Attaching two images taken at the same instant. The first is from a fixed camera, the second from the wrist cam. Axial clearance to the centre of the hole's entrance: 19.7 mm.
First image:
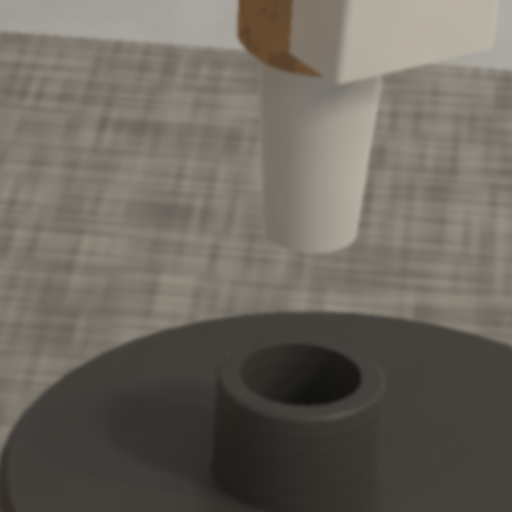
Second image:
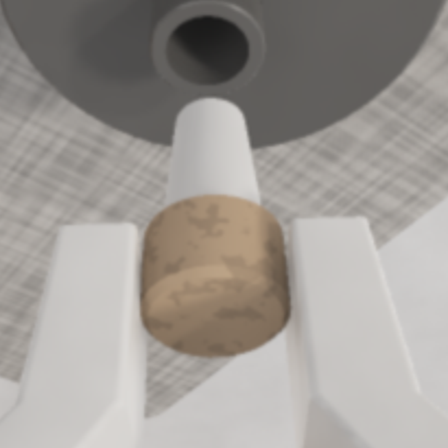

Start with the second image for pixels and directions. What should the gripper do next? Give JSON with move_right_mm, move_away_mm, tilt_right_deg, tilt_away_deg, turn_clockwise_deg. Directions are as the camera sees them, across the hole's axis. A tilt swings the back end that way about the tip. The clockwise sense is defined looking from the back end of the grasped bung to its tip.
{"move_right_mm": -0.1, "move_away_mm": -0.2, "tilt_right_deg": 0, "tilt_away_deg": 0, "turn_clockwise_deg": 0}
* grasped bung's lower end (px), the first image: (309, 231)
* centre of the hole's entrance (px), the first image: (300, 374)
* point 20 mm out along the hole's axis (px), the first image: (310, 228)
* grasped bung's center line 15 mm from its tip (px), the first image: (317, 116)
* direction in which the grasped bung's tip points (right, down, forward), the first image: [-0.03, 0.85, 0.53]
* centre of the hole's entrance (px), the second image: (207, 51)
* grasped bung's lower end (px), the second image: (210, 125)
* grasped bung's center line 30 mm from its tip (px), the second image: (214, 271)
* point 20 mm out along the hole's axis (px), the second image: (209, 125)
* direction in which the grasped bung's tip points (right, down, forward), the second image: [-0.02, -0.72, 0.69]
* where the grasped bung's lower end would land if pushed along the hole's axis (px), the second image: (208, 52)
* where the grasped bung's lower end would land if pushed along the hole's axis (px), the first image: (300, 375)
